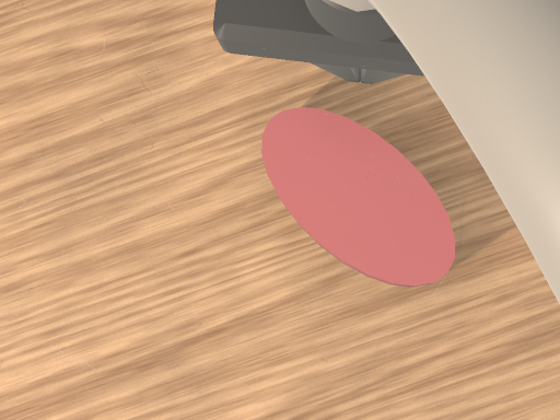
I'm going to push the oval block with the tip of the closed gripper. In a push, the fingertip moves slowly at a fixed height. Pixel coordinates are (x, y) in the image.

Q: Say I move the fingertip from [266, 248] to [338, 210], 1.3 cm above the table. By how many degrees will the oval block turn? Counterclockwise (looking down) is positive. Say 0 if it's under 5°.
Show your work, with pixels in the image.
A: In the image, it goes mostly right.
The center of mass is at [358, 199].
The push's line passes through the center of mass.
Pushing right, through the center of mass, slides it with almost no turn.
Answer: 0
